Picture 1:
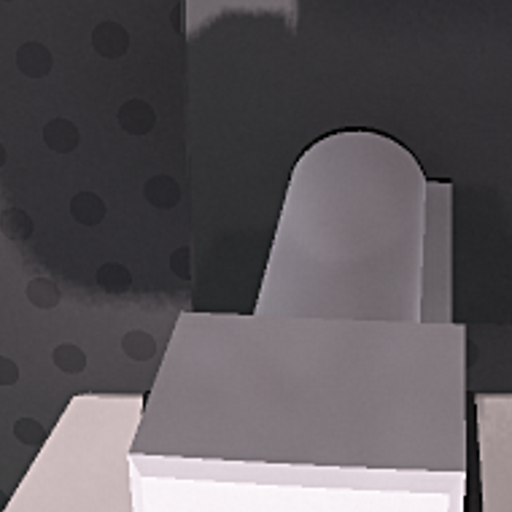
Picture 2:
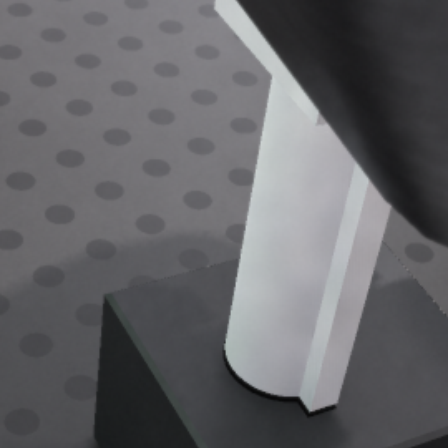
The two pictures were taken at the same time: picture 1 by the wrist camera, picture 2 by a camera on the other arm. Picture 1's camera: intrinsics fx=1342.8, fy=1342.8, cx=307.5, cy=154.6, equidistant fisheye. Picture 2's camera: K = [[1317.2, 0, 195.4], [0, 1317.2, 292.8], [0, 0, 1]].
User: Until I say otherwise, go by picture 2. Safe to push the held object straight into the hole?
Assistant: Yes. It's lined up and straight, so push it straight in.
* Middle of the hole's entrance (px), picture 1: [357, 192]
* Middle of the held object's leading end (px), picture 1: [358, 193]
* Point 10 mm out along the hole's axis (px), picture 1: [351, 231]
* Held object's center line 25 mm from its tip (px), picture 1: [341, 301]
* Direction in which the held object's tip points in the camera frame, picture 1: [0.10, -0.38, 0.92]
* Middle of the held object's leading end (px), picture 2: [283, 356]
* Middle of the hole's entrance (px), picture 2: [282, 356]
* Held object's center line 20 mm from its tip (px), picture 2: [308, 241]
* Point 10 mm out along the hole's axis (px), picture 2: [294, 301]
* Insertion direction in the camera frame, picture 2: [-0.10, 0.72, 0.69]
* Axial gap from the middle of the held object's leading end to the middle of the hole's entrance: 0.2 mm
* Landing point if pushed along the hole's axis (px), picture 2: [282, 357]
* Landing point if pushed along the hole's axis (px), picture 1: [358, 192]
